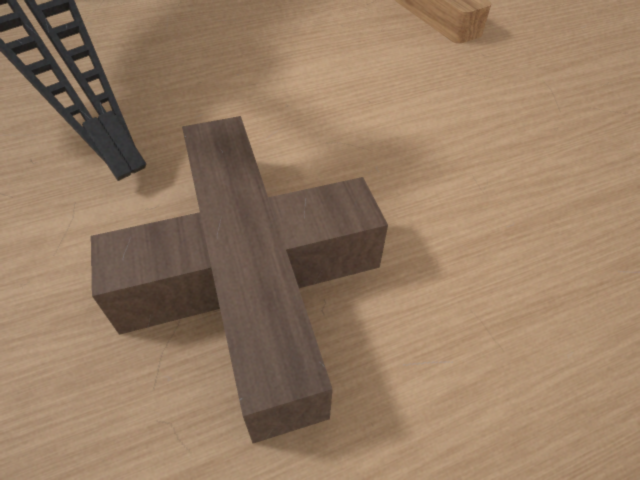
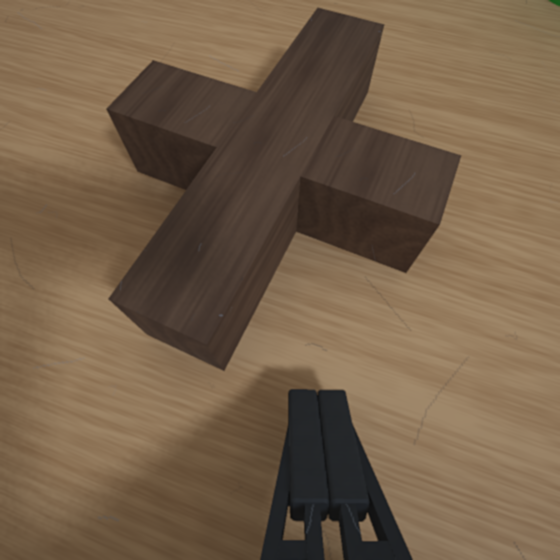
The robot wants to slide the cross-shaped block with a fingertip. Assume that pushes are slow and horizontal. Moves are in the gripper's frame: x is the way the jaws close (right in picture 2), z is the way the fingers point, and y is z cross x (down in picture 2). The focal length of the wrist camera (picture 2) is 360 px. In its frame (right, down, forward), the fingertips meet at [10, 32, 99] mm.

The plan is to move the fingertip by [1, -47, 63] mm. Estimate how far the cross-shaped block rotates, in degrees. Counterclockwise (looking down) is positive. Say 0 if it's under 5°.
15

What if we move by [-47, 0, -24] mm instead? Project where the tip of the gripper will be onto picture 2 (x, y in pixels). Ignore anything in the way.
[105, 478]

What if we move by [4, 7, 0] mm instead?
[330, 417]
